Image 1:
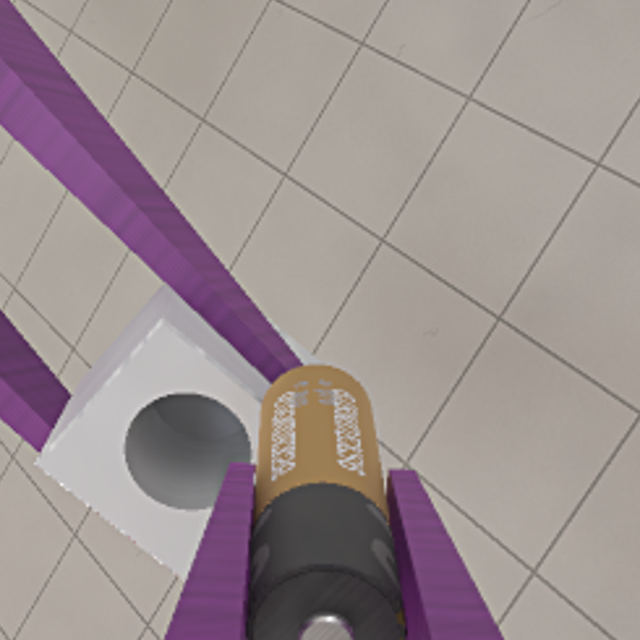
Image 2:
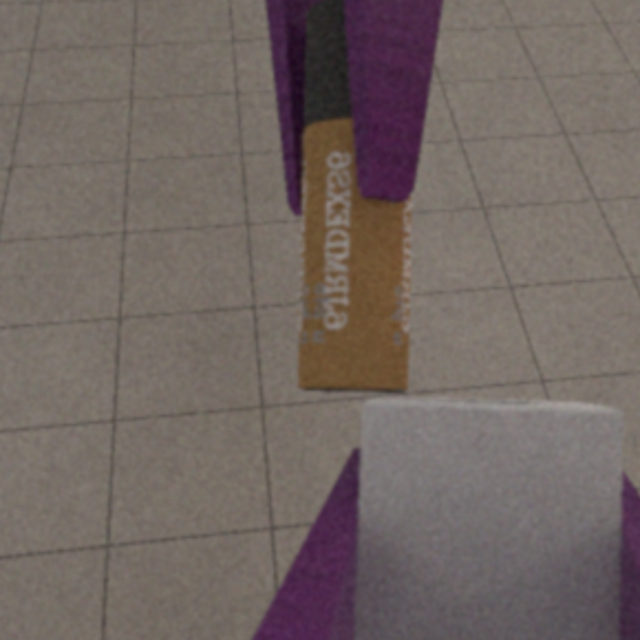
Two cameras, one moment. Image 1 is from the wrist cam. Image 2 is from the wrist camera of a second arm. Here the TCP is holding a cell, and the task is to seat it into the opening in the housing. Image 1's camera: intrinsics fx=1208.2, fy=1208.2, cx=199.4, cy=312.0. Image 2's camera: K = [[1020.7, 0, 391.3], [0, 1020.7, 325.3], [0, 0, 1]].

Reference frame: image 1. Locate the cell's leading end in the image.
[316, 415]
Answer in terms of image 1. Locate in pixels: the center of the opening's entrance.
[187, 452]
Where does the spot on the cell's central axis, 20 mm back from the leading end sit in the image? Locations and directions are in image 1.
[319, 484]
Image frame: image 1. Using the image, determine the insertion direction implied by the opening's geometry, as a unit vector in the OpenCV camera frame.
[0.10, -0.30, 0.95]
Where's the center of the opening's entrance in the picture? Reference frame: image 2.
[473, 401]
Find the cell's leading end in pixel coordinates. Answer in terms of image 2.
[352, 391]
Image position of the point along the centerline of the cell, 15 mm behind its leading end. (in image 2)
[355, 276]
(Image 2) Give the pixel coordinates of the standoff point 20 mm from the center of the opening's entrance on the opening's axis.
[477, 235]
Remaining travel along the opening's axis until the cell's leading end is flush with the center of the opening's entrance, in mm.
0.6 mm
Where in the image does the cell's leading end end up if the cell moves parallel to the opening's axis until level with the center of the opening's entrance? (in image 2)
[352, 395]
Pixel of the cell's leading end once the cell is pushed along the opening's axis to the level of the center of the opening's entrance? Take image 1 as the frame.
[316, 413]
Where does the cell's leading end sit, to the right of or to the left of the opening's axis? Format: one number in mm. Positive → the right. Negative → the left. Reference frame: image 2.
-15.0
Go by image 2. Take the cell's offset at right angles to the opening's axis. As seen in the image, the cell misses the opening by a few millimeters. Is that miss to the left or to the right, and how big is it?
To the left, 15.0 mm
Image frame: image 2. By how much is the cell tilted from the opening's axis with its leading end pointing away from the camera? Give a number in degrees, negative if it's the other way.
-1
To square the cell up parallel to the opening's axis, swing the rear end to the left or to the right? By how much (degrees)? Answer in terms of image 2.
right, 1 deg
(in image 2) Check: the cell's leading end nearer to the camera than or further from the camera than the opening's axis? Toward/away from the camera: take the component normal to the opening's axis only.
further
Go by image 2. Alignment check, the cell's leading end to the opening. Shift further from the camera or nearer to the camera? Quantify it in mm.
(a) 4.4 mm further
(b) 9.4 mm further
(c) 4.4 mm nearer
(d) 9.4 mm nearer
d
